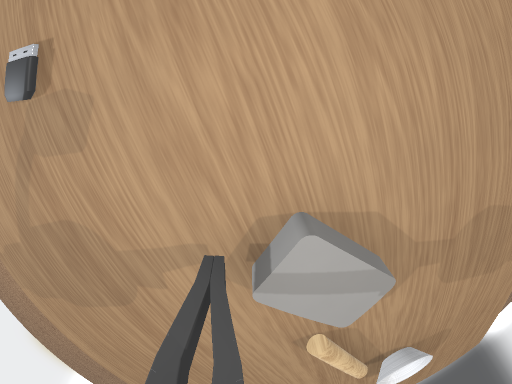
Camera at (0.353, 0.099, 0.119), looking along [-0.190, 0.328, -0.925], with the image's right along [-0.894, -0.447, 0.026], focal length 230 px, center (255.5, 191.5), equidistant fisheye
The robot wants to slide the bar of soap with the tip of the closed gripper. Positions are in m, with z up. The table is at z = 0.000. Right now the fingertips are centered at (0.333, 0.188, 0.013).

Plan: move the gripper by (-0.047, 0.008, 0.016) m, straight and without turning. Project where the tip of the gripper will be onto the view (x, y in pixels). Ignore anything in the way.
(279, 313)

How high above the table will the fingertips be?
0.029 m

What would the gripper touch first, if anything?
The bar of soap
